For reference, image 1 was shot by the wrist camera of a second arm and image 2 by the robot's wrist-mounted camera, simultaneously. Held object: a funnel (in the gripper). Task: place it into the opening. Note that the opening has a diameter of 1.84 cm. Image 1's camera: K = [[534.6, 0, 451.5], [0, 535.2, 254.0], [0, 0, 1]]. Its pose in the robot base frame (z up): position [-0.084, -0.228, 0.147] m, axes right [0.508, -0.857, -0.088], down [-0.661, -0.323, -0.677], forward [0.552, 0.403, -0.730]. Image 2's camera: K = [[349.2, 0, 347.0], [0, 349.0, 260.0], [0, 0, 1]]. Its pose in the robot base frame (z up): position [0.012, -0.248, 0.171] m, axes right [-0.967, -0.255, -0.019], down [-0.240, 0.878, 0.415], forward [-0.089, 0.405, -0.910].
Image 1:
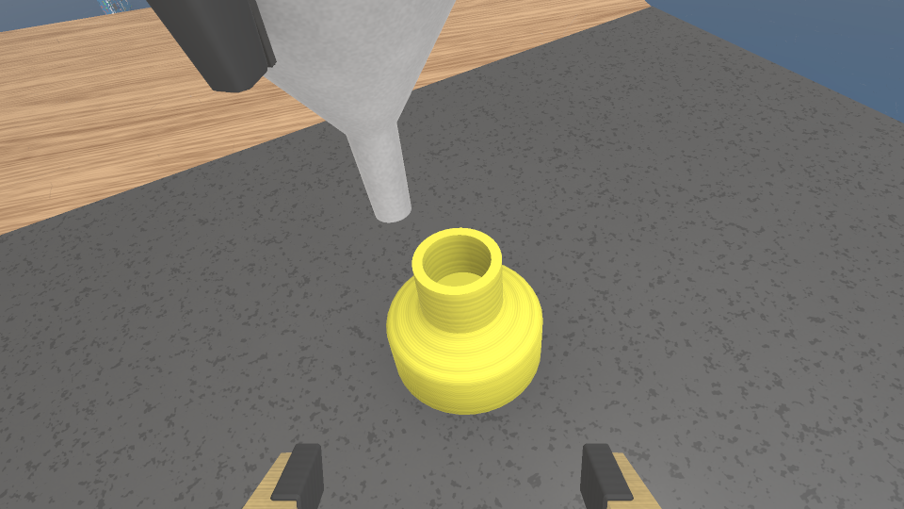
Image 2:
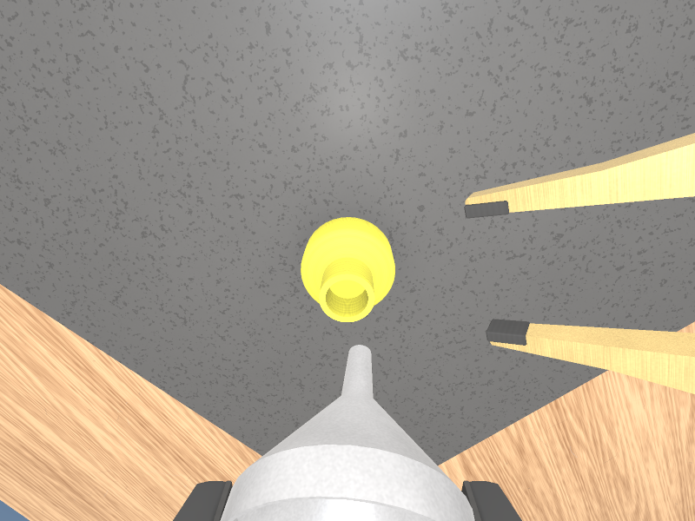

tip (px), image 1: (393, 210)
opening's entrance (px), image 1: (456, 259)
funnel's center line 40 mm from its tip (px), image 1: (348, 42)
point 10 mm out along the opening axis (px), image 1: (453, 232)
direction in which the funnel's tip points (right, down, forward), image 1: [0.13, 0.73, 0.67]
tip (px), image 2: (360, 353)
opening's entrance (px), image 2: (346, 299)
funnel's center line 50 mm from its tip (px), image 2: (351, 486)
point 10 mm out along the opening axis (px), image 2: (346, 311)
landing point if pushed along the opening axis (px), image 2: (359, 323)
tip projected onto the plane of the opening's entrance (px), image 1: (406, 267)

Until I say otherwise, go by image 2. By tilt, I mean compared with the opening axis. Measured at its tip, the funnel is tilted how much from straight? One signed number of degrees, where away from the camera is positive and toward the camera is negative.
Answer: -4°

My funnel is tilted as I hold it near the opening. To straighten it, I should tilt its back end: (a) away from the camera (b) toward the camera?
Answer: b

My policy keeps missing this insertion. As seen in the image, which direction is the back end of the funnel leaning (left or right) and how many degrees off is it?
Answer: Left, 3 degrees

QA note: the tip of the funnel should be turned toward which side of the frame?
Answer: Left

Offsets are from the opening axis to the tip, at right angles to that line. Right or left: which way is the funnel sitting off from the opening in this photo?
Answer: right

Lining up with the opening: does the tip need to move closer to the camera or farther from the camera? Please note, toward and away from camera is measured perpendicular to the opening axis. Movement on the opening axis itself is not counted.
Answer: closer

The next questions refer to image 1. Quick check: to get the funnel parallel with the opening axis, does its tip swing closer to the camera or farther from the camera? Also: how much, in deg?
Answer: farther, 5°

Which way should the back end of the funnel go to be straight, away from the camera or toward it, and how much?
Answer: Toward the camera, 5 degrees.
